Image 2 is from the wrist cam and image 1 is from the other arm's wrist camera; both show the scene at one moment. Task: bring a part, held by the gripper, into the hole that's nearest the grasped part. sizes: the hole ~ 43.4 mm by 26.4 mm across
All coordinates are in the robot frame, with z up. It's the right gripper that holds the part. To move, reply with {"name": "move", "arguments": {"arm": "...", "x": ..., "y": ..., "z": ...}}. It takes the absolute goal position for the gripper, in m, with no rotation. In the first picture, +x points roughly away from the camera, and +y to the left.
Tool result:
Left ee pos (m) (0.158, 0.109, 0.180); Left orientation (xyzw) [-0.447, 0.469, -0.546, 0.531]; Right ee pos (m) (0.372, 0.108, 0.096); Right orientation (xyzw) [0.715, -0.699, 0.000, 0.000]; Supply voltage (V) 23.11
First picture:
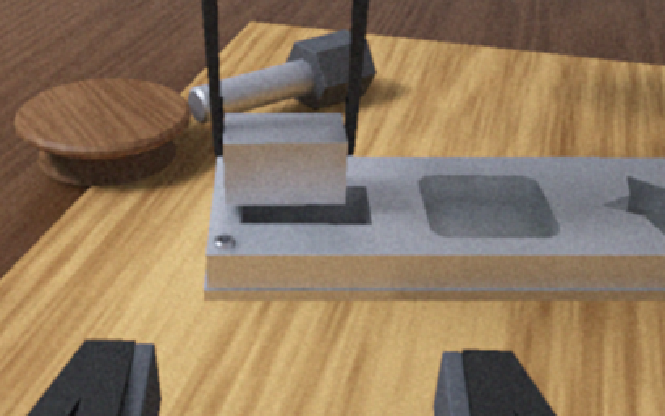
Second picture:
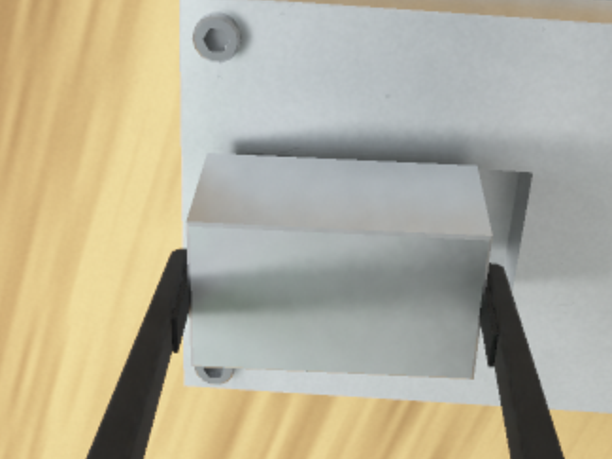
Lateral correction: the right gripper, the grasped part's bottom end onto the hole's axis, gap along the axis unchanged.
{"name": "move", "arguments": {"arm": "right", "x": 0.368, "y": 0.101, "z": 0.096}}

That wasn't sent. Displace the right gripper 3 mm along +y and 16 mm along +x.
{"name": "move", "arguments": {"arm": "right", "x": 0.388, "y": 0.111, "z": 0.096}}
